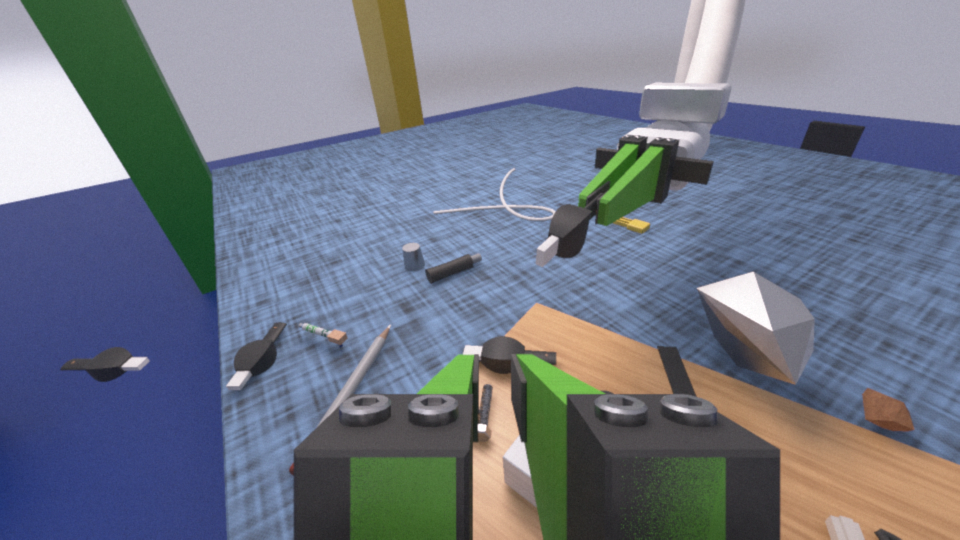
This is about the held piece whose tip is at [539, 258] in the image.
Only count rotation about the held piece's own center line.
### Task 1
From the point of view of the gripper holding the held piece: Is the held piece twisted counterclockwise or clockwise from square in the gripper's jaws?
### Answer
Counterclockwise
